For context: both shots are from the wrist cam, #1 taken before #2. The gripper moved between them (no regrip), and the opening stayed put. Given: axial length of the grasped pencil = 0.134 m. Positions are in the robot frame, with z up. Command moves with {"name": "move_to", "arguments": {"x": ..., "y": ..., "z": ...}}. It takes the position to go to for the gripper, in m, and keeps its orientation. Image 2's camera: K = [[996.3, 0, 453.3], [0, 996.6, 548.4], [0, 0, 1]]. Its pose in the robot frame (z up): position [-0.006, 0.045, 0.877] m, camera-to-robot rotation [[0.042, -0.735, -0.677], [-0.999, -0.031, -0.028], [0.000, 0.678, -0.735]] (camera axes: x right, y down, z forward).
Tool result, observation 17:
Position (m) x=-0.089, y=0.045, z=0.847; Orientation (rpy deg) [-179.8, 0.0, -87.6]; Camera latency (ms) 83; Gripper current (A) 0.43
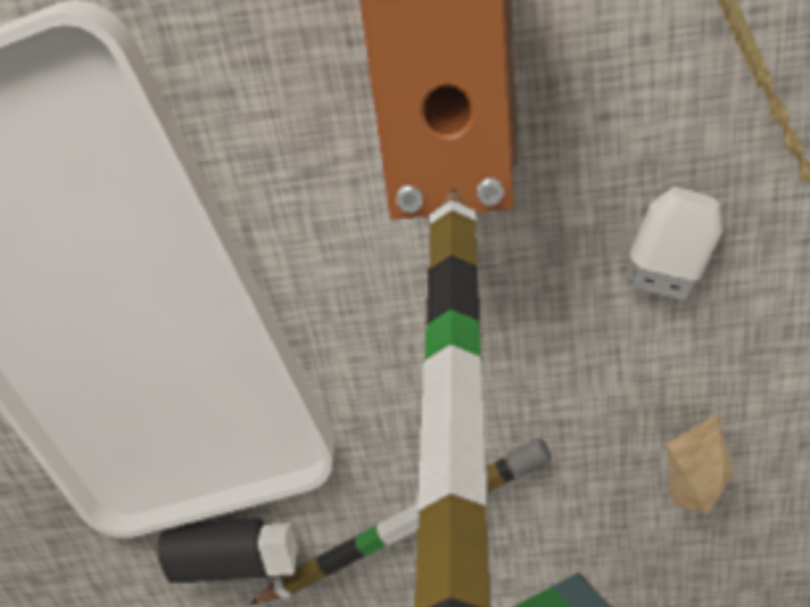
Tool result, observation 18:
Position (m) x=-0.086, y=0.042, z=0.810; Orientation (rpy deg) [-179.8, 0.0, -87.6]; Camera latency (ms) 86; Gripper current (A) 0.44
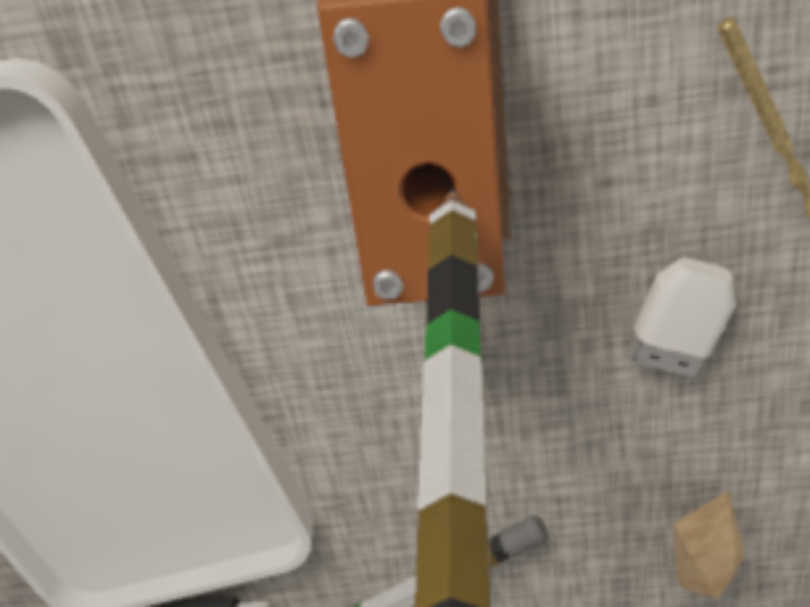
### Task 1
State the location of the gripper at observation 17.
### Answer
x=-0.089, y=0.045, z=0.847

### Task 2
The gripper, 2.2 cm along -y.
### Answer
{"name": "move_to", "arguments": {"x": -0.086, "y": 0.020, "z": 0.810}}

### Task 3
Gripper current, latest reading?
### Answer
0.44 A
